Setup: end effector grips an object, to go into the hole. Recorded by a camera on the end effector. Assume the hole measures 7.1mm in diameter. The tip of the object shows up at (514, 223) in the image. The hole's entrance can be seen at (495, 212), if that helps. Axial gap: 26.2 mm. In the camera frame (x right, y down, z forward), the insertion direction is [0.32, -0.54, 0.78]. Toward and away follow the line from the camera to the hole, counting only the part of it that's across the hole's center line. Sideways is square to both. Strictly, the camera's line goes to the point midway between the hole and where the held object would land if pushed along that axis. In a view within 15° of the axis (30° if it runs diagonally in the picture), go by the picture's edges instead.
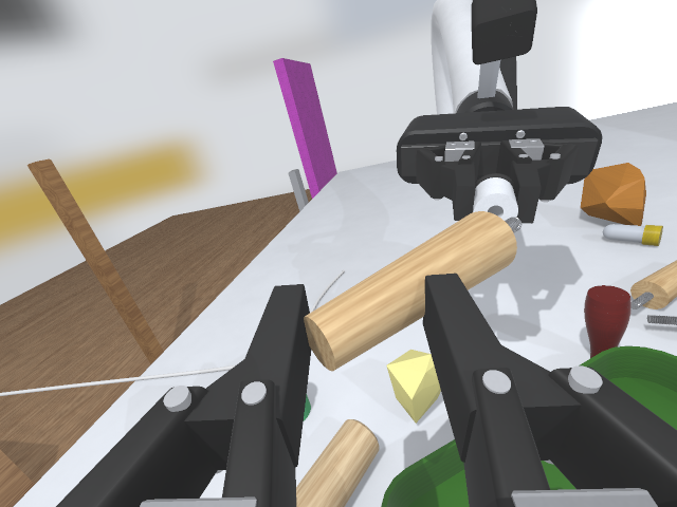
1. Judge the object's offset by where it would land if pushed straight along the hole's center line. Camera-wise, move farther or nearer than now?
Farther
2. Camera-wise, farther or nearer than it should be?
Nearer
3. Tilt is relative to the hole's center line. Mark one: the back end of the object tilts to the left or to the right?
left
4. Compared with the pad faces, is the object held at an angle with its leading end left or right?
right
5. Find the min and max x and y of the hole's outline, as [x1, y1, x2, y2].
[487, 205, 503, 218]
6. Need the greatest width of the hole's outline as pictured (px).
17 px
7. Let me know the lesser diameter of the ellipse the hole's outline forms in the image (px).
13 px
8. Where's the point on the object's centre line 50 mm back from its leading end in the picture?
(430, 274)
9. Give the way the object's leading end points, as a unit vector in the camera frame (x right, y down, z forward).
[0.80, -0.38, 0.46]
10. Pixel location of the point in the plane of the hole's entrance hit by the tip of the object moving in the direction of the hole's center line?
(508, 197)
